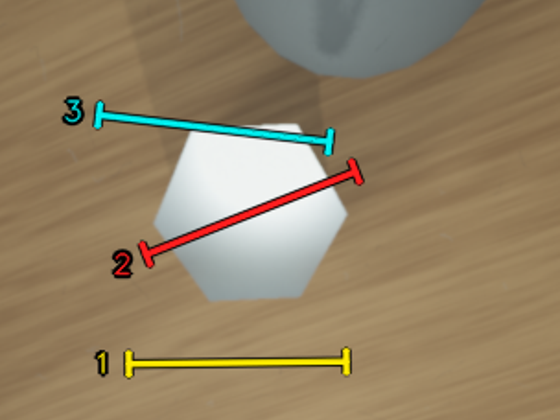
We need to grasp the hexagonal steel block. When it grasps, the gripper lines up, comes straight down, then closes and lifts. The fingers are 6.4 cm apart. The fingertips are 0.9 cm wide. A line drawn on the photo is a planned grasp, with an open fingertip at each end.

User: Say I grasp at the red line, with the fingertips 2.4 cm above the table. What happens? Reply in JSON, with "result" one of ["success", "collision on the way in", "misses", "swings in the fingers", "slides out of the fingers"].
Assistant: {"result": "success"}
